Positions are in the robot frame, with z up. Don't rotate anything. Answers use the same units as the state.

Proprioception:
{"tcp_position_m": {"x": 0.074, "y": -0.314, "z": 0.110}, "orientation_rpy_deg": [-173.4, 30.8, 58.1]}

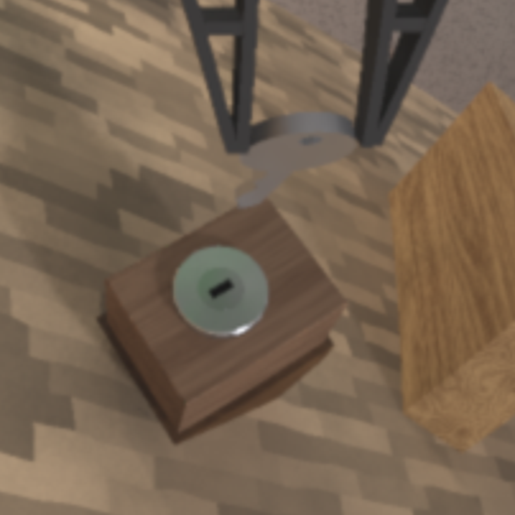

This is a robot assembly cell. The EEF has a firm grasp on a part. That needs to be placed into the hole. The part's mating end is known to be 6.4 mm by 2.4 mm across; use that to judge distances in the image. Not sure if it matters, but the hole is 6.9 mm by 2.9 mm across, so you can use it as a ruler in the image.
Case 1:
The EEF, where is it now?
{"x": 0.074, "y": -0.314, "z": 0.110}
